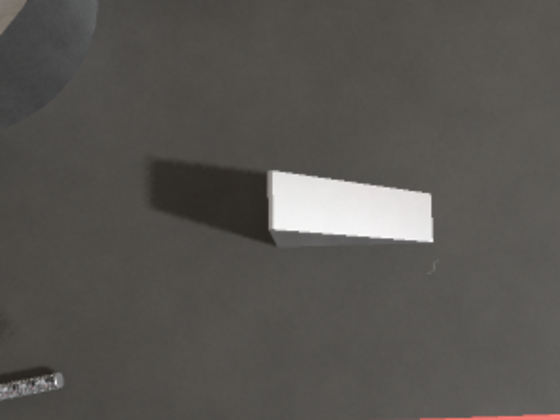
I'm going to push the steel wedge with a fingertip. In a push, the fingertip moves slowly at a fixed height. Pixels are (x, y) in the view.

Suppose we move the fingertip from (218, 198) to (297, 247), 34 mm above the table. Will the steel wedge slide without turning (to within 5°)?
No
